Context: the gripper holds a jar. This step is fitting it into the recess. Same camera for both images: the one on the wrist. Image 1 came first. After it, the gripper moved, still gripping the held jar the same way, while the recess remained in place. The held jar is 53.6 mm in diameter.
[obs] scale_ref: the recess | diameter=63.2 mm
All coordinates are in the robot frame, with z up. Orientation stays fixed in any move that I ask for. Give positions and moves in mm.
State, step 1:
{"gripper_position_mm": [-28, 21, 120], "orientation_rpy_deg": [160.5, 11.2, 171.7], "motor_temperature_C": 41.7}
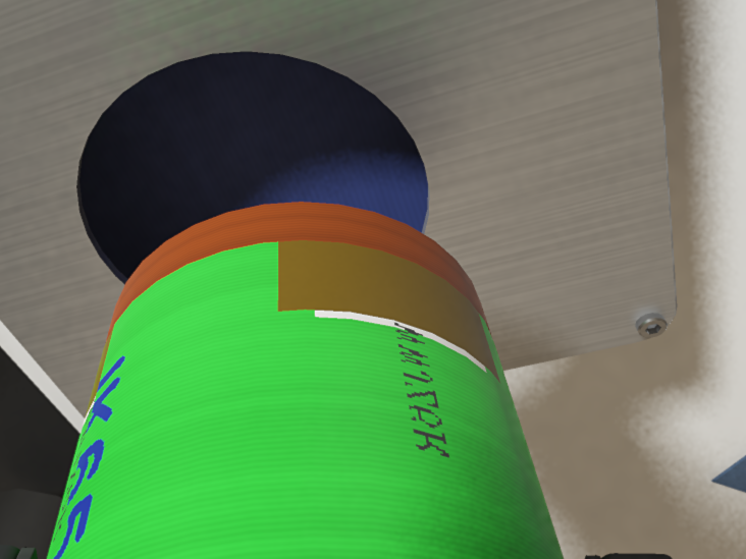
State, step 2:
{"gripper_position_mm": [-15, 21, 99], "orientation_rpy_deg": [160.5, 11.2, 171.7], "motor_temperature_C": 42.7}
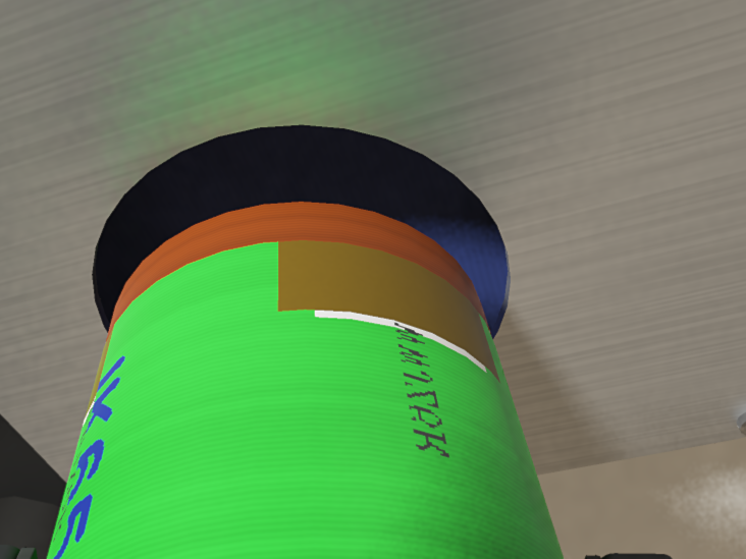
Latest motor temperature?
42.7 C
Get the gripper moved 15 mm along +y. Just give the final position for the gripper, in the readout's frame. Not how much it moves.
[-15, 36, 99]
